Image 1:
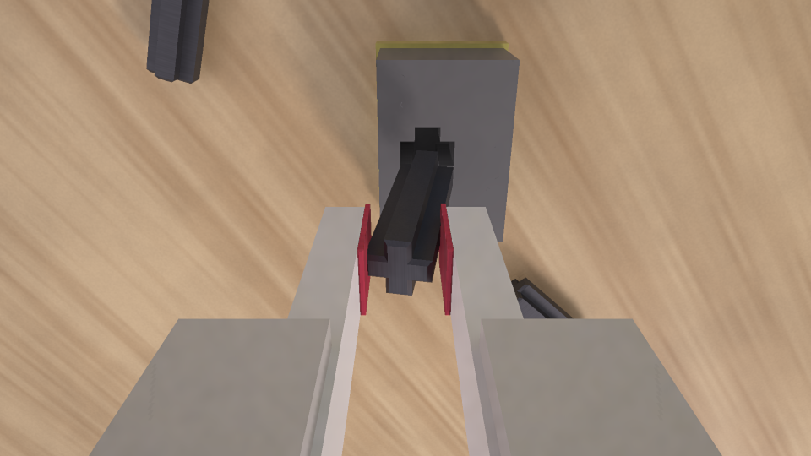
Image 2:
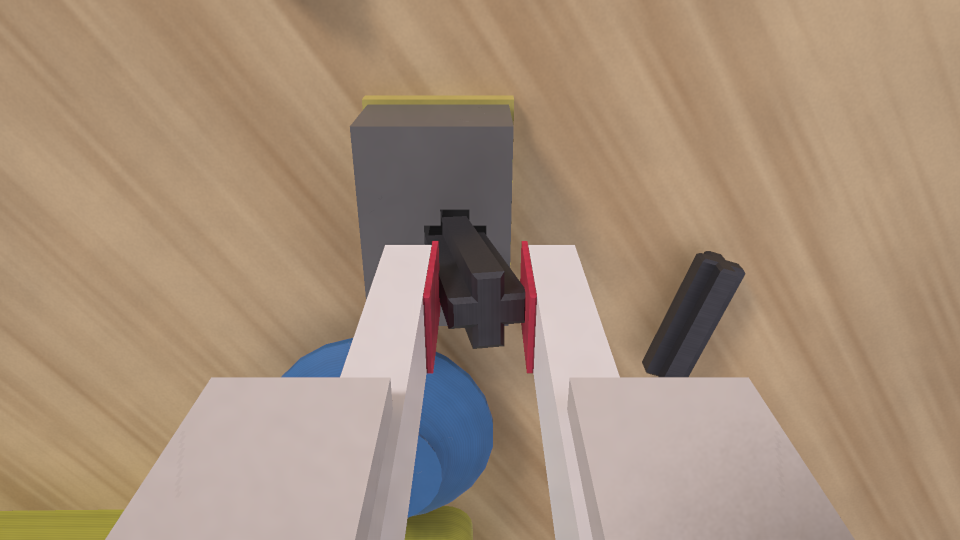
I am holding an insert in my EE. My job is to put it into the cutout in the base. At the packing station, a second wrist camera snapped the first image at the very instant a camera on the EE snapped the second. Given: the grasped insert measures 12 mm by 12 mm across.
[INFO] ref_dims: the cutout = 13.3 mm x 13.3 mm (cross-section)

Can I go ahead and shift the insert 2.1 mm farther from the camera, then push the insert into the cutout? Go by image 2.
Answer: Not yet. Tilt the insert's tail end 9 deg left and 9 deg farther from the camera, pivoting on its tip. Then make that move, and guide it straight in.
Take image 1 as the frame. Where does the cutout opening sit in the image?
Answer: [427, 153]
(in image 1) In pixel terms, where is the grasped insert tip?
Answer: [427, 173]
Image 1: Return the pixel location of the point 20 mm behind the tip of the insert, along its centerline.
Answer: [413, 219]
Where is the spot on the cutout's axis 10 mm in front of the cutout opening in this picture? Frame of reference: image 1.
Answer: [428, 167]
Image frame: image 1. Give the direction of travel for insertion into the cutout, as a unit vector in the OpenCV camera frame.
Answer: [0.00, -0.44, 0.90]
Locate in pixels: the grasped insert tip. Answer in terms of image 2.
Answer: [454, 244]
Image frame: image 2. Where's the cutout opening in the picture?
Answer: [455, 238]
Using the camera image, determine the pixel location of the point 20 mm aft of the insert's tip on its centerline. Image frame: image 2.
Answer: [470, 276]
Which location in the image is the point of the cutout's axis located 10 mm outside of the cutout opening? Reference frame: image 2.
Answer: [453, 258]
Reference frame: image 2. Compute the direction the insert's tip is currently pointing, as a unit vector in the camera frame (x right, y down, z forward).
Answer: [-0.18, -0.31, 0.93]
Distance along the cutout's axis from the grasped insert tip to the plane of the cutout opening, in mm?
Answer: 7.9 mm
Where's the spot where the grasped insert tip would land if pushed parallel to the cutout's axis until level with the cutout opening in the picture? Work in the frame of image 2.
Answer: [455, 229]
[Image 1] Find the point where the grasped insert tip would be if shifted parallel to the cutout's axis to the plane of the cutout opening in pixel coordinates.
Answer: [426, 162]
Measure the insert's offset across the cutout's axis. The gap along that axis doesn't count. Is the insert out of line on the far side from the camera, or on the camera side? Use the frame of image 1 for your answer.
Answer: On the far side from the camera, 2.1 mm.
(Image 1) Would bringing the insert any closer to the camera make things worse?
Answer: No
